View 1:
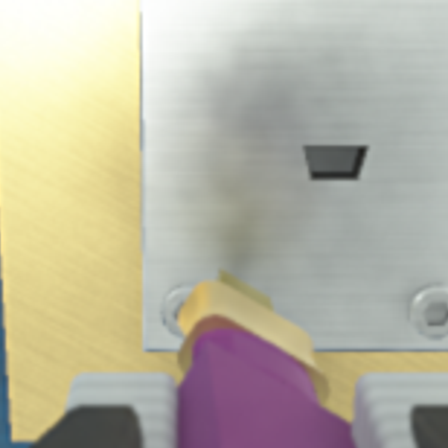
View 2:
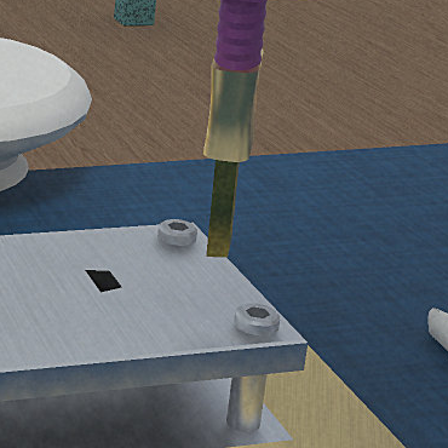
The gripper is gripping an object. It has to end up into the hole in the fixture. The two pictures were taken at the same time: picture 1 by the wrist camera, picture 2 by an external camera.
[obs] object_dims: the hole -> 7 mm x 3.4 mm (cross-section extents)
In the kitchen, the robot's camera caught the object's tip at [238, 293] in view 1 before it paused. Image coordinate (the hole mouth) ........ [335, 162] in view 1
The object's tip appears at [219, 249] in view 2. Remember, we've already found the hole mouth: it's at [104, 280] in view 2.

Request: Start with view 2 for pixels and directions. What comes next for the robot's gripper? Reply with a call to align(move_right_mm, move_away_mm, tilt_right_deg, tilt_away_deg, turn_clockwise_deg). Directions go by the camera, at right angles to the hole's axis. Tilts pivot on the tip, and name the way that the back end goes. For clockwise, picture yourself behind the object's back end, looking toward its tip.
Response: align(-16.5, 5.0, 1, 0, -31)
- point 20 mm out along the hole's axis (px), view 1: [361, 191]
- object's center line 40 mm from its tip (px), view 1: [262, 417]
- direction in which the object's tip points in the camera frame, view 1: [0.00, -0.33, 0.94]
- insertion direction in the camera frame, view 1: [0.00, -0.35, 0.94]
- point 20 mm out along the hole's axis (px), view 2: [115, 160]
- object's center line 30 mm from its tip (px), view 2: [238, 54]
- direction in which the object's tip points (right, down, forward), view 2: [-0.03, 0.95, 0.33]
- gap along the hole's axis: 9.8 mm
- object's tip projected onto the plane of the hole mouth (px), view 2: [211, 308]
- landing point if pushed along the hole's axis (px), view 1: [234, 272]

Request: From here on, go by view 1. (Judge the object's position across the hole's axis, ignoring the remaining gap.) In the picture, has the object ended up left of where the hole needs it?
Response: Yes

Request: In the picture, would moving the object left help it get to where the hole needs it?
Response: No
